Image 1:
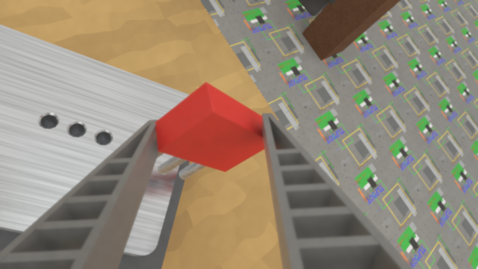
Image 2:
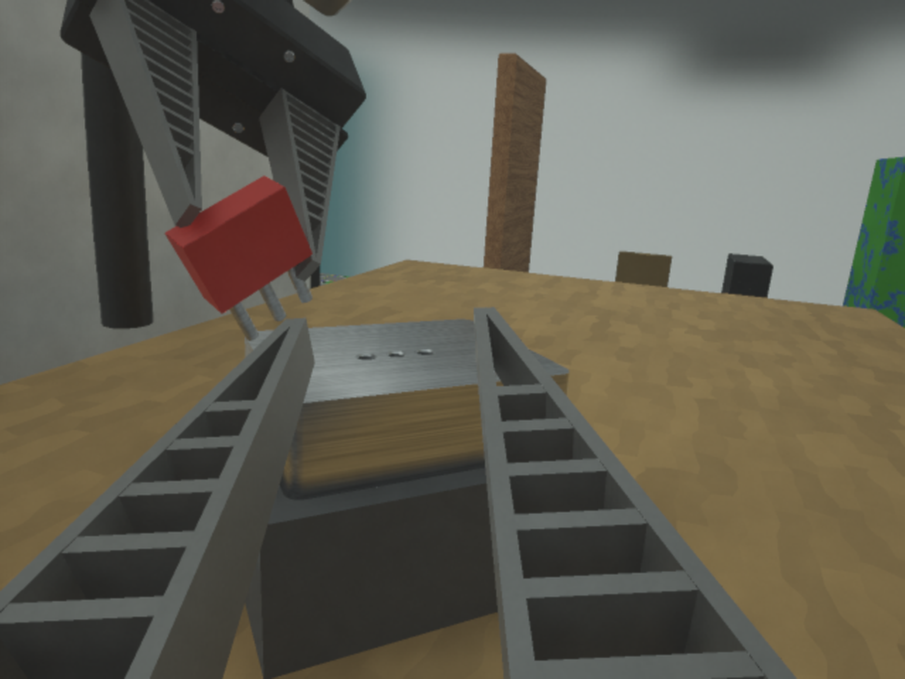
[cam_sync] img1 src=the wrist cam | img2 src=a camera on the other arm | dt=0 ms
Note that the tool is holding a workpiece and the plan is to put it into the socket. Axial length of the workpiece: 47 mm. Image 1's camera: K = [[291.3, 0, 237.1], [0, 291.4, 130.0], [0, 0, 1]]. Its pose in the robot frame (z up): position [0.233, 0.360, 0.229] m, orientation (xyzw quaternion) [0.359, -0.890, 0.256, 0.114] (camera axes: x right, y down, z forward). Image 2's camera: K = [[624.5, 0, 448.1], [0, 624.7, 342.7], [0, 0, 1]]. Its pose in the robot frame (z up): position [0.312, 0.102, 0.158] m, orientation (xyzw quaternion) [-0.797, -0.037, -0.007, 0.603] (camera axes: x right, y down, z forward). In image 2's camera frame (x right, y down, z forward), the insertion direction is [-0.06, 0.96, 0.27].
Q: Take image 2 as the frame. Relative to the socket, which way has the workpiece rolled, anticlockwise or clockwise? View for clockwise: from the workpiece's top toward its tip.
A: Anticlockwise
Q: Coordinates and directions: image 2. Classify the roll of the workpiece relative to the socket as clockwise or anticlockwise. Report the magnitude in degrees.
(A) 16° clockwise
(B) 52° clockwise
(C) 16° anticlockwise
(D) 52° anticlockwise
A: C
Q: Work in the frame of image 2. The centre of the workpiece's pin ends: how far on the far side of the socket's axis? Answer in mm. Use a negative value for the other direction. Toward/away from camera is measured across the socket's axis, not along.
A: -0.4
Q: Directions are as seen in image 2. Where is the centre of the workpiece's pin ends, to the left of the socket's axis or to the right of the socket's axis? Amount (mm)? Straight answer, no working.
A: 42.9 mm left
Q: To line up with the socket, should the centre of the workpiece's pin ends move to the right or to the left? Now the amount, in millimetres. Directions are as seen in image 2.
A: 42.9 mm right
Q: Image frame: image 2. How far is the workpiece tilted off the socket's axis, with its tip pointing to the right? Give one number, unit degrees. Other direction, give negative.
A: 17
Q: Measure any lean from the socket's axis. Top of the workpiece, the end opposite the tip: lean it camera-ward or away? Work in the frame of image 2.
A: Away
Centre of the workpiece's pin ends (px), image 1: (162, 170)
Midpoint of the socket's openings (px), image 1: (76, 129)
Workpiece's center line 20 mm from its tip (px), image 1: (193, 149)
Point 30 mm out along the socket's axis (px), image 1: (70, 99)
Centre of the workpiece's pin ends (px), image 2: (280, 316)
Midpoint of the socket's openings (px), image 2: (396, 354)
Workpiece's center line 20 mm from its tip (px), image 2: (258, 275)
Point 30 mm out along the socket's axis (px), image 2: (398, 276)
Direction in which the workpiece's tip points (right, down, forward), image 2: [0.17, 0.68, 0.71]
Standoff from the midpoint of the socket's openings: 14.2 mm
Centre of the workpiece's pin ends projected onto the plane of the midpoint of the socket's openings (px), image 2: (280, 354)
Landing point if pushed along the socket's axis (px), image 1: (157, 177)
